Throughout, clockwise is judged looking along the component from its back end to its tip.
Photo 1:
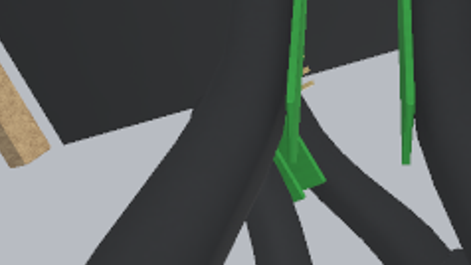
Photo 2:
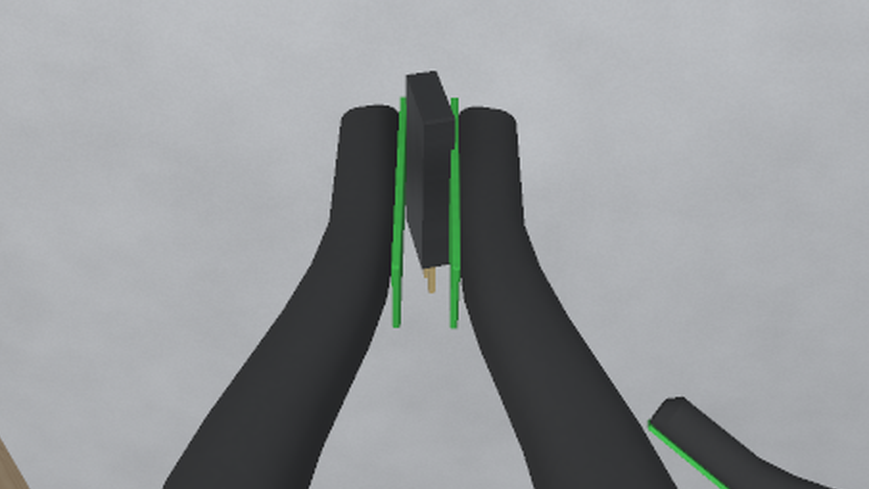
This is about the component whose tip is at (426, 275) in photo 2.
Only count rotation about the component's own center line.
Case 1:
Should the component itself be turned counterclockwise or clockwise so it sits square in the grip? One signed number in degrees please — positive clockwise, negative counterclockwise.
14

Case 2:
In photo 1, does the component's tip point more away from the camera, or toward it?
toward
